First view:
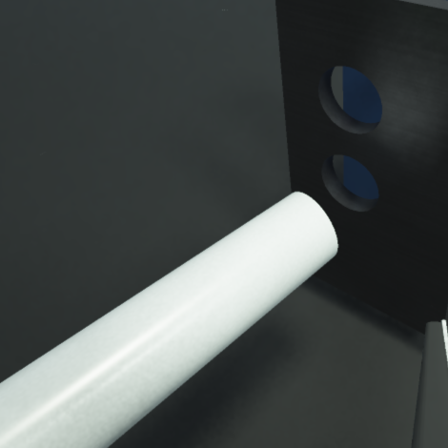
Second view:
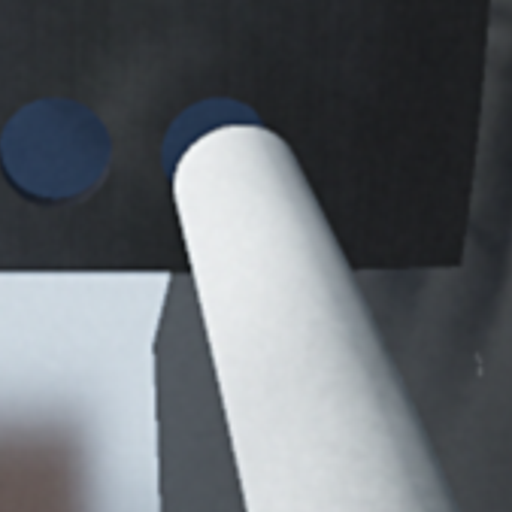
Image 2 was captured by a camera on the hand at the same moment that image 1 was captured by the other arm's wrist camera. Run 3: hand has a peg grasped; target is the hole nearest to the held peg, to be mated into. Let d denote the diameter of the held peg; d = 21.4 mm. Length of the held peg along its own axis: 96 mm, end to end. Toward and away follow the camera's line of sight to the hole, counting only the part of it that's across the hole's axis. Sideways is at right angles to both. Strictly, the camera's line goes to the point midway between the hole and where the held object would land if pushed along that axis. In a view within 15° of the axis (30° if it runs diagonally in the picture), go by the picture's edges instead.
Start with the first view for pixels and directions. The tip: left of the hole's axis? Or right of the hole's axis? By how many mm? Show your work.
Tip at (311, 225), hole at (349, 183)
Gap along the axis ≈ 20.3 mm
Pushed straight in, it lands at (349, 183)
Its miss has a component of 0.2 px right
Scale that way ≈ 3.11 px/mm
Offset = 0.2 / 3.11 = 0.1 mm
Answer: Right, 0.1 mm
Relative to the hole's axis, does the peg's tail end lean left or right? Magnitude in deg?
Left, 10 degrees
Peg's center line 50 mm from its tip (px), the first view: (128, 360)
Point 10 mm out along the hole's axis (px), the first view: (331, 202)
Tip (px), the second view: (237, 183)
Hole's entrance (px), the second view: (217, 153)
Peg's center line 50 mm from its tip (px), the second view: (307, 378)
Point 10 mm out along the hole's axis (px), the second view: (227, 167)
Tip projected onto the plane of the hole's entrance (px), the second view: (217, 153)
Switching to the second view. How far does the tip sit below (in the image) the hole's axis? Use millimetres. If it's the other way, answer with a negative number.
-0.1
